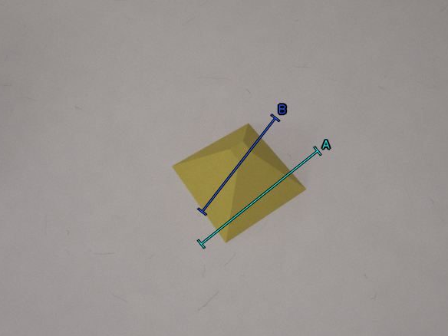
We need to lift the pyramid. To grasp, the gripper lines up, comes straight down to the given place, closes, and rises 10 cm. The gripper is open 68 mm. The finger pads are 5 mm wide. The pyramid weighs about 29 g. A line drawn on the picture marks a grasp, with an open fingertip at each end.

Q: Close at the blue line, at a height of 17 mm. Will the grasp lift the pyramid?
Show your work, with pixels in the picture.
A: Open fingertips: (202, 211) and (275, 117)
Way in: clear.
The fingers overlap it by 11 mm from their tips.
They meet a corner or a slope.
That's too steep for friction to hold.
Answer: No
